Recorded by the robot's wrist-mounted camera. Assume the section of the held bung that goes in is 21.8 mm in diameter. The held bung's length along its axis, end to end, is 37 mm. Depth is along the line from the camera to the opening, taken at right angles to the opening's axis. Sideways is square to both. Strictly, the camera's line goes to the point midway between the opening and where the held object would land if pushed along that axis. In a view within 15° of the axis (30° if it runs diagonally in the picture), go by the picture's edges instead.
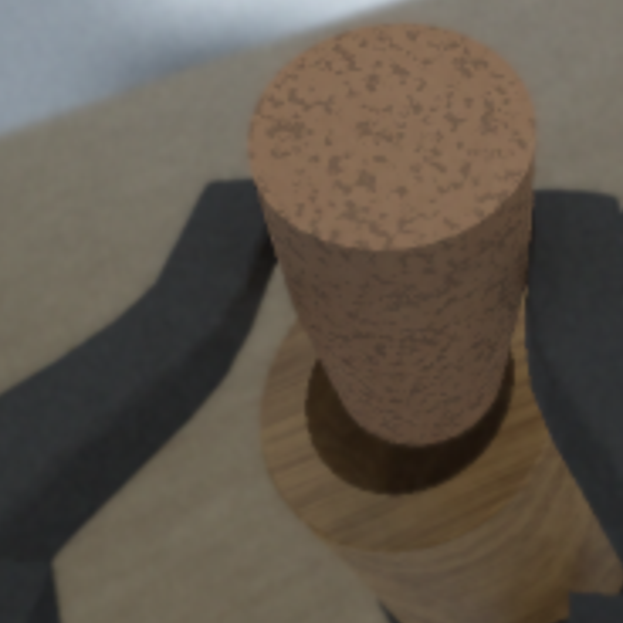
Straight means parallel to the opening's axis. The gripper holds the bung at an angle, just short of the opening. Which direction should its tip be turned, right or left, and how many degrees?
Right, 13.4 degrees
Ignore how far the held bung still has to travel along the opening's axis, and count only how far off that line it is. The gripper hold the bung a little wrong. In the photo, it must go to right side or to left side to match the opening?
Left side
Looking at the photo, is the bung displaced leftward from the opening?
No
